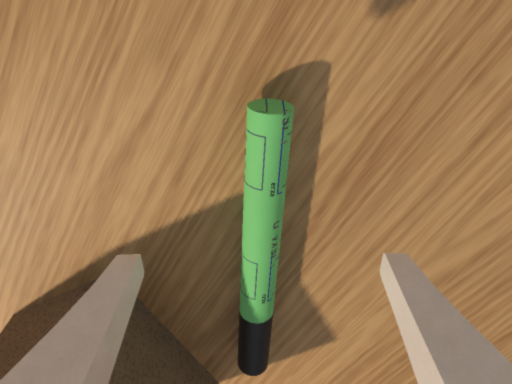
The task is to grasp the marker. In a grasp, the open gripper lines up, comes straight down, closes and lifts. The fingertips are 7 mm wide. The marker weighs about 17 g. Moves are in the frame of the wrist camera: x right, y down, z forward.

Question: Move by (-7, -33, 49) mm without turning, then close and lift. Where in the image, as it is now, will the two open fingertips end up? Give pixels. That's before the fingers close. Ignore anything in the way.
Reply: (162, 152) and (320, 151)

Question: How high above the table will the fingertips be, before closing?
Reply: 3 mm

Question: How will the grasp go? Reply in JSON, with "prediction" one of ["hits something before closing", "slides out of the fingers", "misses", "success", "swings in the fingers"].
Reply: {"prediction": "success"}

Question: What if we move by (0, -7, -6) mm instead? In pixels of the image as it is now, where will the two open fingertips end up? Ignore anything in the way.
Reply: (134, 238) and (390, 237)

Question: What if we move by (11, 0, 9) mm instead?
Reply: (191, 257) and (410, 256)

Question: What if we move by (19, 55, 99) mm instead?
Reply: (237, 334) and (355, 334)

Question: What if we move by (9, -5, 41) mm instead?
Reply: (201, 226) and (370, 225)

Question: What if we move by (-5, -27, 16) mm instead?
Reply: (142, 161) and (348, 160)

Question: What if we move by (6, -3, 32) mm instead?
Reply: (188, 237) and (369, 236)
